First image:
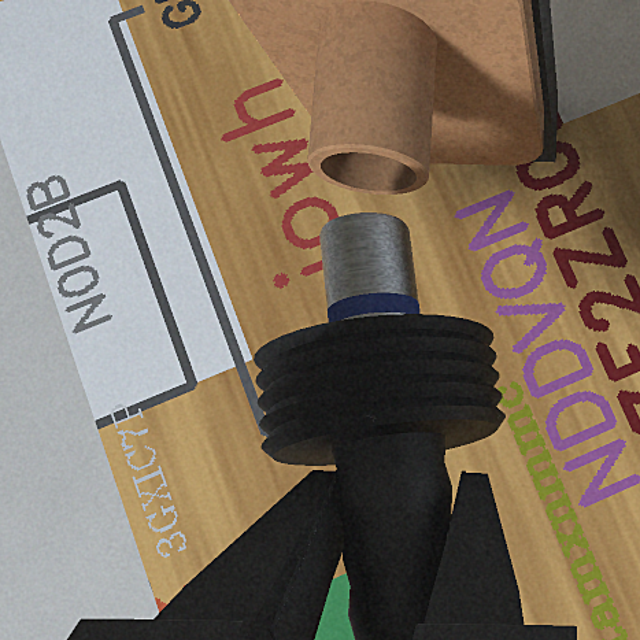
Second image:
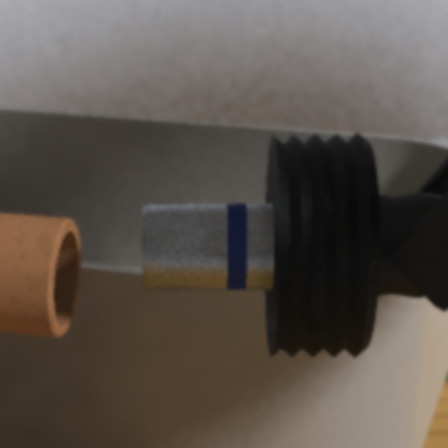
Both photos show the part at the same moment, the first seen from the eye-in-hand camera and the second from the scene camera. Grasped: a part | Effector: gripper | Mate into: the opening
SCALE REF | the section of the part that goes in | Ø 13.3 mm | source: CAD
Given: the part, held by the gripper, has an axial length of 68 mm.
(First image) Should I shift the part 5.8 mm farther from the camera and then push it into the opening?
No. Tilt the part's tail end 10 degrees left and 5 degrees farther from the camera, pivoting on its leading end. Then make that move, and push it straight in.
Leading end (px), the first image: [364, 230]
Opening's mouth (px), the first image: [369, 172]
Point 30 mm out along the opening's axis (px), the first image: [356, 352]
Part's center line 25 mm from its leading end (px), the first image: [383, 387]
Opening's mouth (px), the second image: [66, 278]
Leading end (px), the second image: [143, 247]
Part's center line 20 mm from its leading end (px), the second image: [274, 246]
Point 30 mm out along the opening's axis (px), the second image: [256, 295]
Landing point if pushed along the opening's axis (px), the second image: [69, 241]
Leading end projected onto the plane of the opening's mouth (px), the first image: [370, 158]

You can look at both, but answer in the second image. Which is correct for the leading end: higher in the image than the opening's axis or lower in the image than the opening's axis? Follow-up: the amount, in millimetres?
5.8 mm higher

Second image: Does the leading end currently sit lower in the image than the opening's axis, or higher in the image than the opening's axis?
Higher

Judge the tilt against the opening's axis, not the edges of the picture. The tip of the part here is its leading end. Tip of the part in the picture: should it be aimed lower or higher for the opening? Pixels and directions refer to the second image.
higher
